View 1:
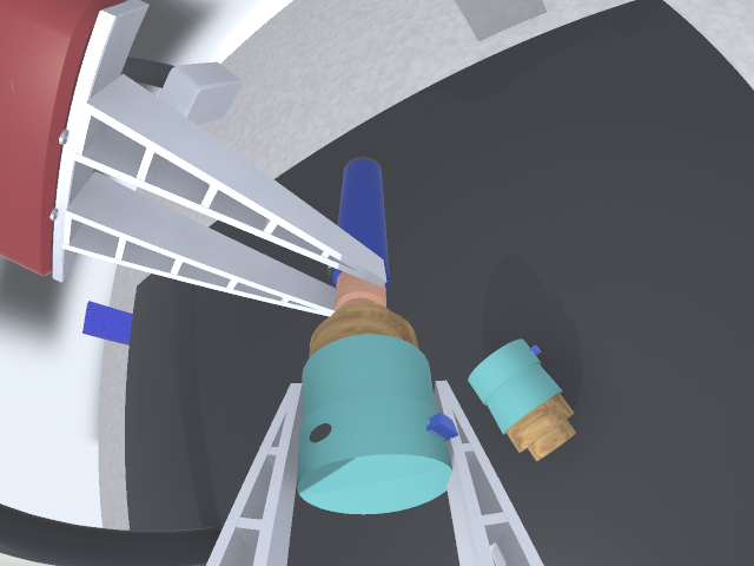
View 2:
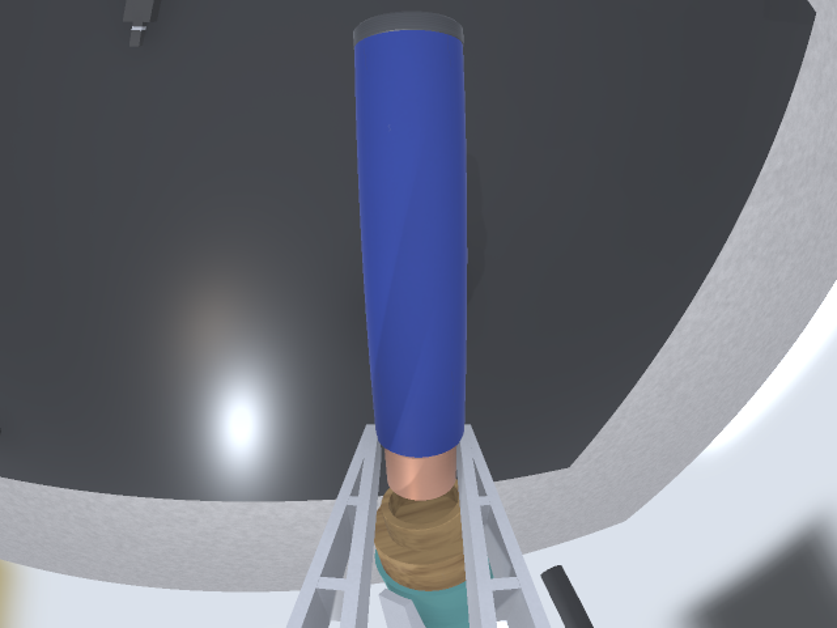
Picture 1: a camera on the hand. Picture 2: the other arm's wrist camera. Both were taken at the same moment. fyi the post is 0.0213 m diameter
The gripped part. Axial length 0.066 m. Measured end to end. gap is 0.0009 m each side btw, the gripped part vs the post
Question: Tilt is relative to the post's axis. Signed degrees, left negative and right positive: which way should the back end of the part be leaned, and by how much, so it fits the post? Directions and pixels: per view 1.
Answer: -3°

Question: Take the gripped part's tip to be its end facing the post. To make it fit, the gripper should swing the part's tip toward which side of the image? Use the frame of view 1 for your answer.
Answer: Right

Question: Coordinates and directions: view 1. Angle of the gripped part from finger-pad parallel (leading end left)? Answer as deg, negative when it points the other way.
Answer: 3

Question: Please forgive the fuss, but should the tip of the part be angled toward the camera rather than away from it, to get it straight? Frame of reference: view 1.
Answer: Yes

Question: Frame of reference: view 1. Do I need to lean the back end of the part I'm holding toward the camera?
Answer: No.
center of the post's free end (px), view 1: (360, 313)
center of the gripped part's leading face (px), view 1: (362, 329)
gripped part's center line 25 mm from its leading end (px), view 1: (366, 379)
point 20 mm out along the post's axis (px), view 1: (360, 353)
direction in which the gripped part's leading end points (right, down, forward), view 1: [-0.09, -0.59, 0.81]
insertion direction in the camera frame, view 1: [-0.02, -0.68, 0.73]
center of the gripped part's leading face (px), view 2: (423, 499)
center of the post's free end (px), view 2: (421, 481)
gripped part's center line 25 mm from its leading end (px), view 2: (433, 547)
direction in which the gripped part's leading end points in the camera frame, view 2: [-0.16, -0.94, -0.29]
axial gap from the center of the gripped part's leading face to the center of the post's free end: 9 mm
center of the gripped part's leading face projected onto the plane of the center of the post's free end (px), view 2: (422, 479)
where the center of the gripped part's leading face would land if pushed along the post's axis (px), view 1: (362, 313)
